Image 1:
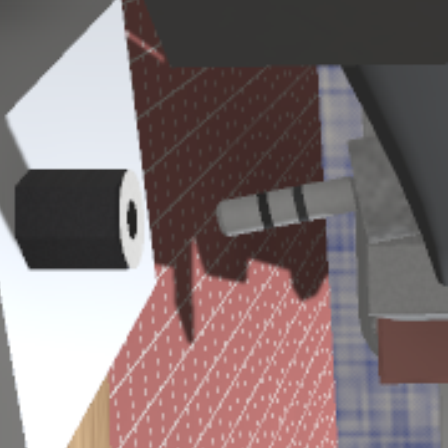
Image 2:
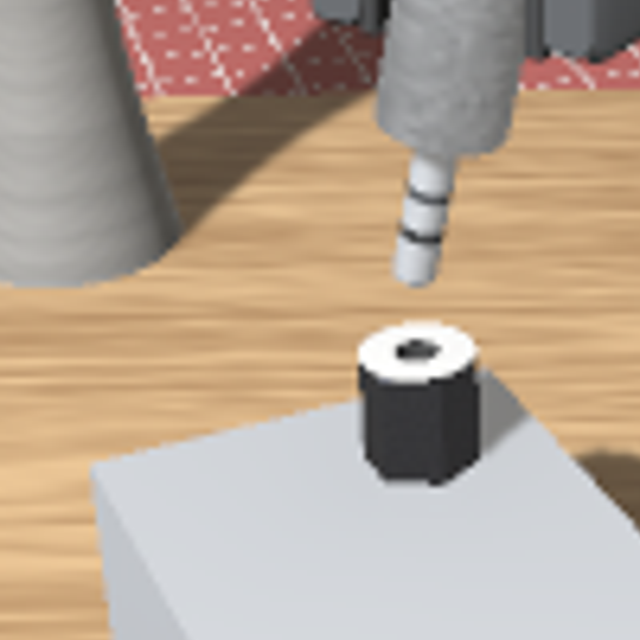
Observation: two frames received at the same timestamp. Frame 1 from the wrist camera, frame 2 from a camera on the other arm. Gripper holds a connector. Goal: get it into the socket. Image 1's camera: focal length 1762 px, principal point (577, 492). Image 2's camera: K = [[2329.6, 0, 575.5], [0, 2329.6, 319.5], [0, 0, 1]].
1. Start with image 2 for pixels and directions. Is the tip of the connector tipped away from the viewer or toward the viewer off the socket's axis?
Away
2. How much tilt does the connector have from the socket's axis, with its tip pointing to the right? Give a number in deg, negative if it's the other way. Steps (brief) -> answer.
Tip at (413, 279)
20 mm back along its center line: (454, 51)
If it were straight, that would be at (400, 39)
The difference has a component of 53.0 px to the right
At about 13.53 px/mm, that's 53.0 / 13.53 = 3.9 mm
Its back end leans asin(3.9 / 20) = 11° that way, so its tip points to the left
So: -11
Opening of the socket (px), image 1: (131, 219)
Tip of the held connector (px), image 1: (219, 219)
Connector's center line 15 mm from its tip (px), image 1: (368, 190)
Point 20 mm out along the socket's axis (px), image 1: (337, 220)
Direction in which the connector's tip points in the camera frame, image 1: [-0.98, 0.20, -0.06]
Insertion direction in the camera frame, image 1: [-1.00, 0.00, 0.00]
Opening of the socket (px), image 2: (417, 351)
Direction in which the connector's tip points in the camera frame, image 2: [-0.19, 0.83, 0.52]
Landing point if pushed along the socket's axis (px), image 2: (417, 367)
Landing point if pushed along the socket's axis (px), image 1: (138, 219)
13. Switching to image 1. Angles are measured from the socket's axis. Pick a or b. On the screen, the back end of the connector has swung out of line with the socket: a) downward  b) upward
b
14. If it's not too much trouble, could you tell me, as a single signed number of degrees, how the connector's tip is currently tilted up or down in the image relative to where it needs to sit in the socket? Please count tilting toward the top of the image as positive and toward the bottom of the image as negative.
-11°
